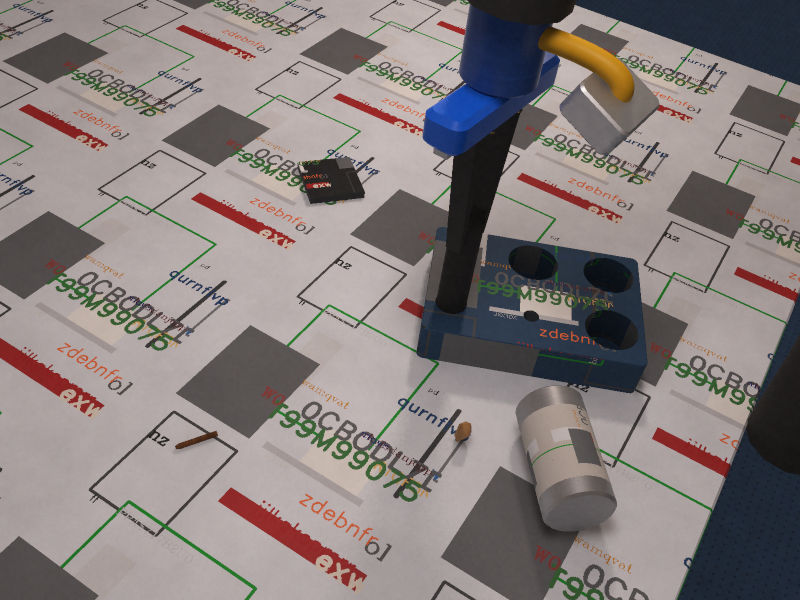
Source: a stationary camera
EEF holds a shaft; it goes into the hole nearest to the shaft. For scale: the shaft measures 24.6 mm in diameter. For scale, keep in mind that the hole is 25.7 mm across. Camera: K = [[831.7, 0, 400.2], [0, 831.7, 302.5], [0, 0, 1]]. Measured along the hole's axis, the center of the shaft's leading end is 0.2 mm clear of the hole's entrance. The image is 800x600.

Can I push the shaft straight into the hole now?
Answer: Yes. It's lined up and straight, so slide it straight in.
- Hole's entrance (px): (451,302)
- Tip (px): (451,302)
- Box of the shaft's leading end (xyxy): [436, 291, 466, 313]
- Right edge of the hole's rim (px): (466,305)
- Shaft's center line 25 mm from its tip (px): (455,280)
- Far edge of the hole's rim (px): (453,291)
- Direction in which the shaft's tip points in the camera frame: [-0.11, 0.70, 0.70]
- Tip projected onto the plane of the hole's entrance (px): (451,302)
